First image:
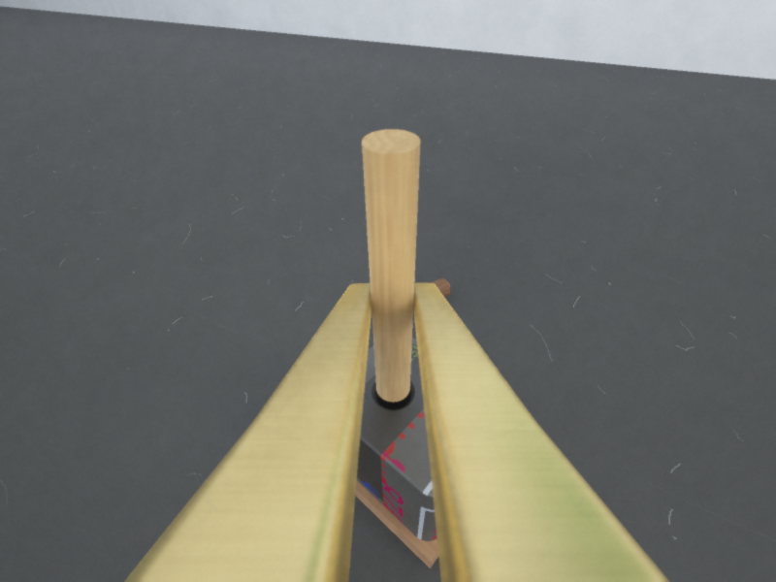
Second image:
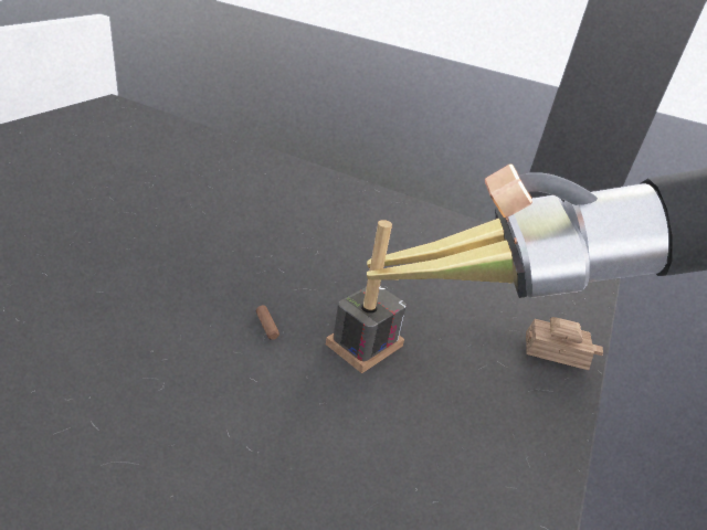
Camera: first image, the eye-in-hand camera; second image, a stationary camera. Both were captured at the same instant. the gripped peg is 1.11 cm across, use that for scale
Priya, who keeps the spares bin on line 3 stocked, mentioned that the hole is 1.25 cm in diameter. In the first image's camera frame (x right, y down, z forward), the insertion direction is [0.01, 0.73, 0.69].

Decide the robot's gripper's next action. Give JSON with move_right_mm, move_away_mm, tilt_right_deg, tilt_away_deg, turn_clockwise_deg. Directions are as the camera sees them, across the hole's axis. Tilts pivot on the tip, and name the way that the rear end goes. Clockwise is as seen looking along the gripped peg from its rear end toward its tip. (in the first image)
{"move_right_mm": 0.0, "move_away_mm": 0.0, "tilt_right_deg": 0, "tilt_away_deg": 0, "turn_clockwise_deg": 0}
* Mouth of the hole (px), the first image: [393, 391]
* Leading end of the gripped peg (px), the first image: [393, 386]
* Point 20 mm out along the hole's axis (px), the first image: [392, 354]
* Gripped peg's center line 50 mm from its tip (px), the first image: [392, 271]
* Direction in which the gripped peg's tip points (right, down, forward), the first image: [0.01, 0.73, 0.69]
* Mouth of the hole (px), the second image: [369, 307]
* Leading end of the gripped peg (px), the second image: [369, 305]
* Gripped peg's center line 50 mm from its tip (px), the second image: [378, 258]
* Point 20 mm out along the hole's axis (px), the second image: [372, 289]
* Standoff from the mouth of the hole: 2.5 mm
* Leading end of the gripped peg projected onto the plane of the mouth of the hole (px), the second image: [369, 307]
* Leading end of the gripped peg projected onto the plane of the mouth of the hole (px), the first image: [393, 391]
